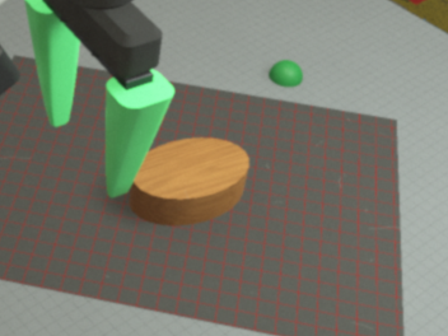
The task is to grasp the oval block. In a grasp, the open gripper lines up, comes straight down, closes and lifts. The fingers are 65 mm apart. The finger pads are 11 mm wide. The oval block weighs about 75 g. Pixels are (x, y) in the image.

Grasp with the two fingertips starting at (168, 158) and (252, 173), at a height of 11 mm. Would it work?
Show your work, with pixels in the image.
Way in: a finger hits the oval block at (169, 145).
Answer: No.
